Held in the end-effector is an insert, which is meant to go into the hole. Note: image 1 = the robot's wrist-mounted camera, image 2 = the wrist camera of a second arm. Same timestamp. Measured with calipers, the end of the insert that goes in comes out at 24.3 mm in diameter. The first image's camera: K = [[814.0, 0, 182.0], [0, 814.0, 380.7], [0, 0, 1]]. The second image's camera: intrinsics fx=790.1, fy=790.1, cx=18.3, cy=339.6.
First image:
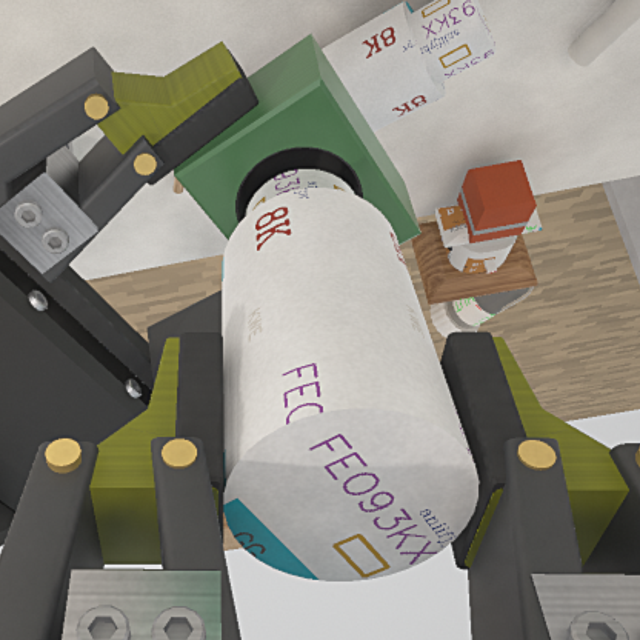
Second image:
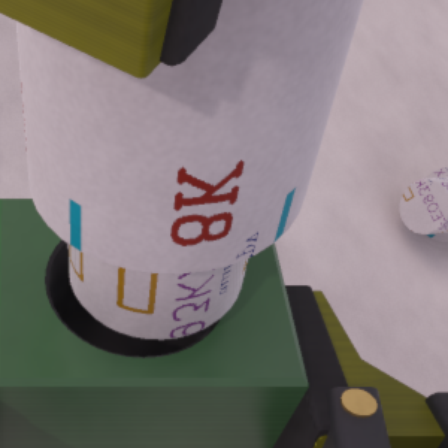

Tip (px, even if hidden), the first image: x=301, y=220
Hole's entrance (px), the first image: x=298, y=204
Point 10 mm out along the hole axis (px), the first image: x=302, y=231
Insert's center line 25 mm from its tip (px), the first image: x=312, y=284
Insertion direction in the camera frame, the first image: [0.03, -0.69, 0.72]
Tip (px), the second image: x=154, y=274
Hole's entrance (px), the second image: x=135, y=281
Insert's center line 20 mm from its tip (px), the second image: x=165, y=167
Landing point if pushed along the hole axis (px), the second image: x=151, y=285
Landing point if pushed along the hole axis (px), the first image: x=301, y=214
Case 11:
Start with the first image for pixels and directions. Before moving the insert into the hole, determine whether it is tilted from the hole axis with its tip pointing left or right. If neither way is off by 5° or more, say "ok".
ok
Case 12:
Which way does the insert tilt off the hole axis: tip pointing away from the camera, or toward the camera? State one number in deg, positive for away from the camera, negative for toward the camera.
4.8
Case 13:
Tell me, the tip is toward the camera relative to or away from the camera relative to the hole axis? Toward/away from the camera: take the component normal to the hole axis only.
Away
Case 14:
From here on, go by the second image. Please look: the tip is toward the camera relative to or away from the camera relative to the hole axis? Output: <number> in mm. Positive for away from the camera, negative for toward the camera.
-0.2
